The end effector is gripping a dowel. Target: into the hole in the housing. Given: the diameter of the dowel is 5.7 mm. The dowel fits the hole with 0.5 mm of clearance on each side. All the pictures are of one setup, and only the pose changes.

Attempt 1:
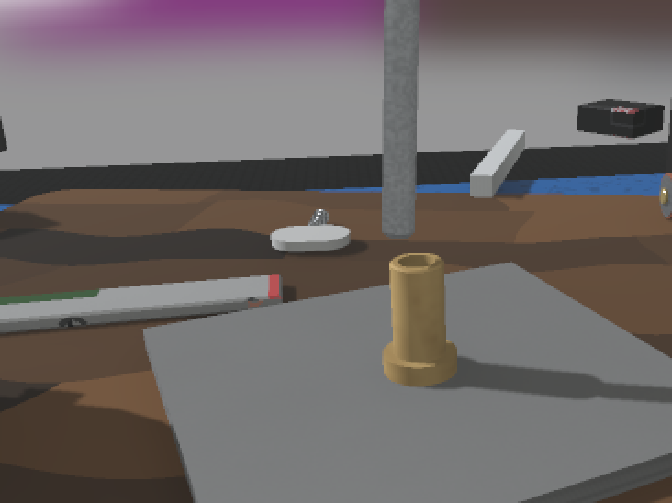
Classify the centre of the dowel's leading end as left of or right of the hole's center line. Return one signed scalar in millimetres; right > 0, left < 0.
-3.1
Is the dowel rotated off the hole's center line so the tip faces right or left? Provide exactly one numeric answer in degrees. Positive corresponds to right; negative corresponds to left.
-3
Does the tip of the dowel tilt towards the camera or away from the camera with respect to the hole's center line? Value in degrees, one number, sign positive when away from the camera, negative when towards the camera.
-6
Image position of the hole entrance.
(416, 261)

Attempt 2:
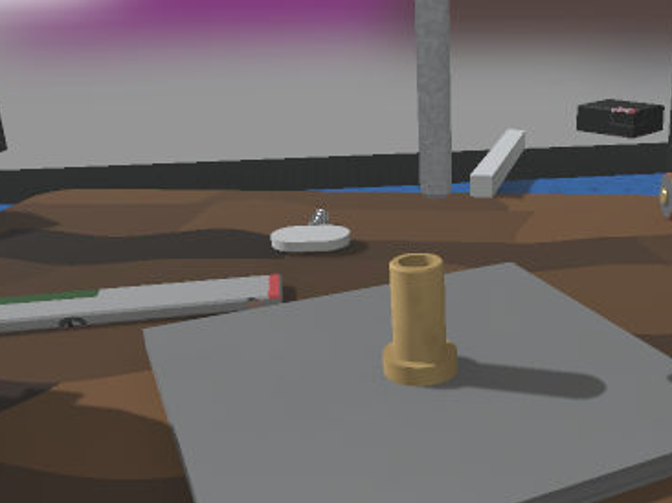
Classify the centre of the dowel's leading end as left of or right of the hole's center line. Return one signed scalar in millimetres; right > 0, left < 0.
3.8
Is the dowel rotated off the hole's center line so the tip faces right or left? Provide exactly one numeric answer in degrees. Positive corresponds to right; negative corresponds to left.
0
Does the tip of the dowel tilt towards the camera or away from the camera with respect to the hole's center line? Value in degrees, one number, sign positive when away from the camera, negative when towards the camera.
0
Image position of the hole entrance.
(416, 261)

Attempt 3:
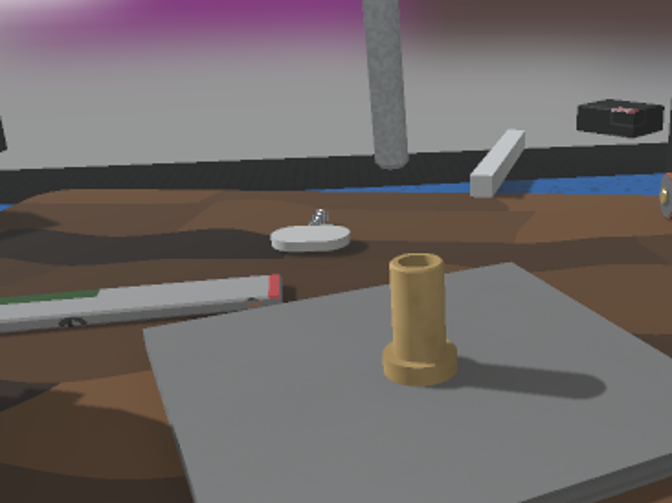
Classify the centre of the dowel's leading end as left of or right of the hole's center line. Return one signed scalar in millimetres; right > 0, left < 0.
-3.6
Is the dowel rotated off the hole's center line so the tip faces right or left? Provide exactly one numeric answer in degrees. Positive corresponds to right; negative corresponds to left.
2
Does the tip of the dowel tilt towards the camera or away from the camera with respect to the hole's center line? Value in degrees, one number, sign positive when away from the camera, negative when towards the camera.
2
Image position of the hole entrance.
(416, 261)

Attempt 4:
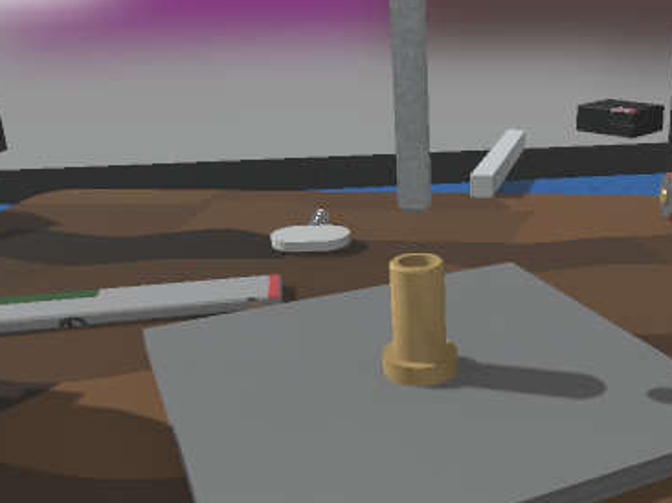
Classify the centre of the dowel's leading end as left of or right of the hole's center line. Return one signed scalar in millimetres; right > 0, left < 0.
0.0
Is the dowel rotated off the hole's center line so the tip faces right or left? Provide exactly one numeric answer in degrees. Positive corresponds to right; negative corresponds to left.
0
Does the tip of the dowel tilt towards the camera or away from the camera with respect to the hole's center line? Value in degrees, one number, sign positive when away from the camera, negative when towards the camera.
0
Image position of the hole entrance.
(416, 261)

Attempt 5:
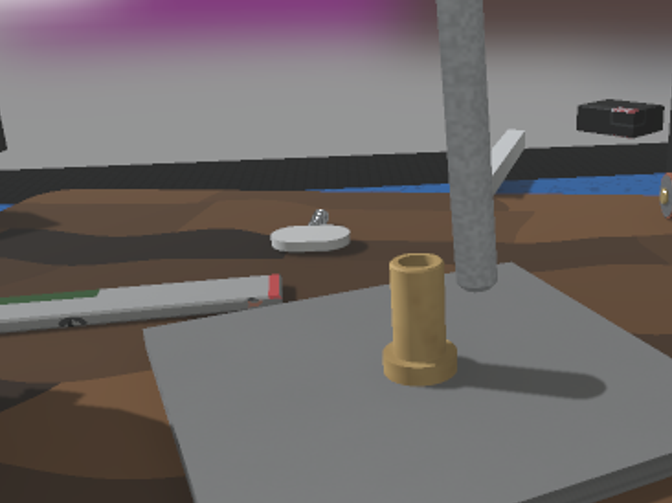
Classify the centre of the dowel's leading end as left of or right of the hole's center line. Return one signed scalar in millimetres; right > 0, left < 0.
9.2
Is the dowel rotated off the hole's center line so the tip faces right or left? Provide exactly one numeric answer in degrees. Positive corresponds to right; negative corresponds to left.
3
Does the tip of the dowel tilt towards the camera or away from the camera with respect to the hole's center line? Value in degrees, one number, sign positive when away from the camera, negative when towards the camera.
-2
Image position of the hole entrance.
(416, 261)
